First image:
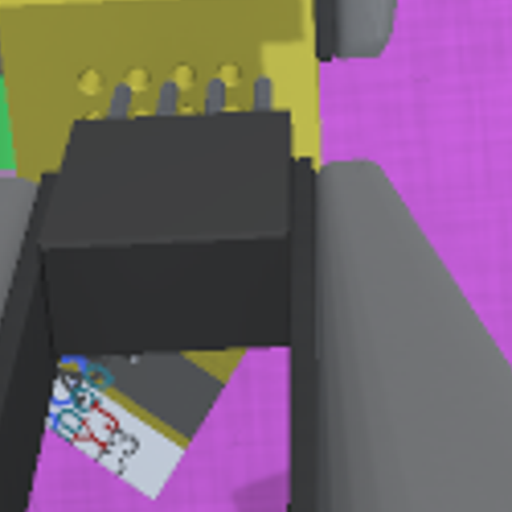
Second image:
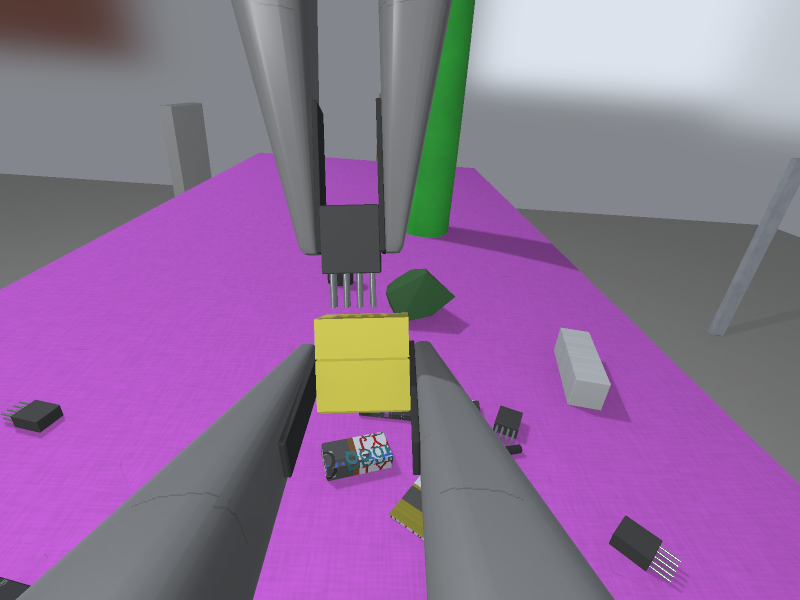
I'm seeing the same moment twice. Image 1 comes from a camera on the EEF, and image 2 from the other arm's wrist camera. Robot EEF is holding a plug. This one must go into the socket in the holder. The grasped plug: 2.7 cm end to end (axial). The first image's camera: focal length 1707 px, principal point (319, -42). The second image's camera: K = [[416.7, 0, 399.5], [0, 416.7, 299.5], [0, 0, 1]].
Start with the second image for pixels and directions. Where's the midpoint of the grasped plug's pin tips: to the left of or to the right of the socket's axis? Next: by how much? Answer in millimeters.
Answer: 3 mm left

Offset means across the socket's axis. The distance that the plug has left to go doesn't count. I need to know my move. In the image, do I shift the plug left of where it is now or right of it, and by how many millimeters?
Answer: Right of it, 3 mm

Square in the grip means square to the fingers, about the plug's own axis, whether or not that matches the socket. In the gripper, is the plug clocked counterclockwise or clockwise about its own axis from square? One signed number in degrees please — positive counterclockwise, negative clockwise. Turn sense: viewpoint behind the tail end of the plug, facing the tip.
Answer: 0.0

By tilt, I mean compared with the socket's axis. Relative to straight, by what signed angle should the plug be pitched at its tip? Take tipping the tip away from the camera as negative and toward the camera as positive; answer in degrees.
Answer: +2.1°

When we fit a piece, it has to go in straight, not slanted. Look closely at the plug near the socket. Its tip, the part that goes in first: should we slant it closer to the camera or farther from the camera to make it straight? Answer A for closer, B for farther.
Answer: A
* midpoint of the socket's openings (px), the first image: (162, 99)
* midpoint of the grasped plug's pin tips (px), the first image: (195, 109)
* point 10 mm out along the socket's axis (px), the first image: (151, 163)
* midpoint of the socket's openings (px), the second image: (364, 315)
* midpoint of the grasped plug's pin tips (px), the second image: (353, 307)
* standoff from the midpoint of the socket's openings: 2 mm
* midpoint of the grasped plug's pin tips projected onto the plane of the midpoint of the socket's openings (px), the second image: (354, 316)
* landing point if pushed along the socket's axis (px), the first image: (197, 95)
